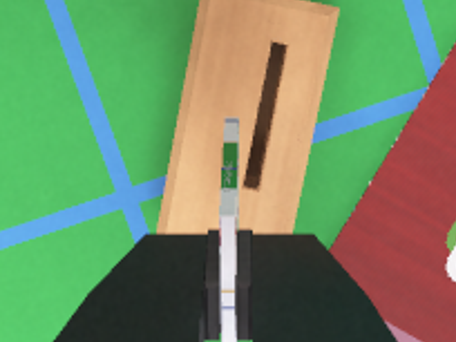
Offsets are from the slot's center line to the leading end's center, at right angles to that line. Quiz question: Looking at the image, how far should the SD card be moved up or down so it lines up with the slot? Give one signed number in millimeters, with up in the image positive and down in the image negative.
+10 mm
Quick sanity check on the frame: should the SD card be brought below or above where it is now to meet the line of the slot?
Above
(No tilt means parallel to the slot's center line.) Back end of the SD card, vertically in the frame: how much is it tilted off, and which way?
16°, down
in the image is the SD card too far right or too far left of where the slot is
too far left
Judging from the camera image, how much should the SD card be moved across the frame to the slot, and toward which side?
5 mm toward the right
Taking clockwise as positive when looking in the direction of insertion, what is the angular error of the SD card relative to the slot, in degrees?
-11°
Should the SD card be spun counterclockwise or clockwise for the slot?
Clockwise
